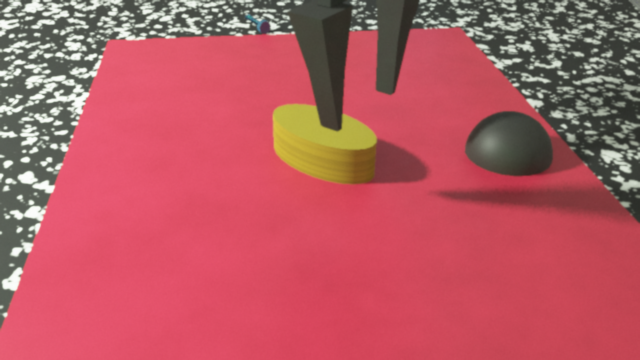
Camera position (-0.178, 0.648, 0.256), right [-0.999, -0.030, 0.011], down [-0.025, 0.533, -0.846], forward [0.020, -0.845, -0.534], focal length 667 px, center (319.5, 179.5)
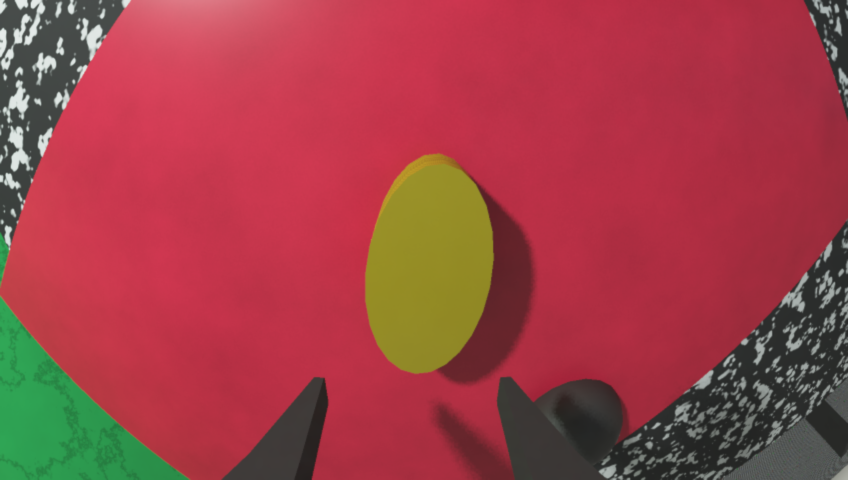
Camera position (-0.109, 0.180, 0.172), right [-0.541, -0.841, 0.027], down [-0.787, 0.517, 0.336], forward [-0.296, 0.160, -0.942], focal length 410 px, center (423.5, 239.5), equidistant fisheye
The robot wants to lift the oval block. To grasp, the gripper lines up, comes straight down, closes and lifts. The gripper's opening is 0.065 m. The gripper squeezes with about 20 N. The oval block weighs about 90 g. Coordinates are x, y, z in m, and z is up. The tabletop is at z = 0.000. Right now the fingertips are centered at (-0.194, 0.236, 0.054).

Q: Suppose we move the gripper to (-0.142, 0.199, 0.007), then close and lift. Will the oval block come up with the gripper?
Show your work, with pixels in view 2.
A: Open fingertips: (339, 192) and (494, 193)
Their height above the table: 0.007 m
Way in: clear.
The fingers overlap it by 0.022 m from their tips.
Width at the pads: 0.041 m
Once gripped, the pads press on it about 20° from head-on.
Weight: about 90 g
Center of mass: (427, 266), 0.030 m horizontally from the middle of where it's gripped
The pads can hold that.
Answer: Yes.

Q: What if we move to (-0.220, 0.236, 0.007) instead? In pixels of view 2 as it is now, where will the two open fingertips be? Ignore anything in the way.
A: (375, 363) and (505, 361)
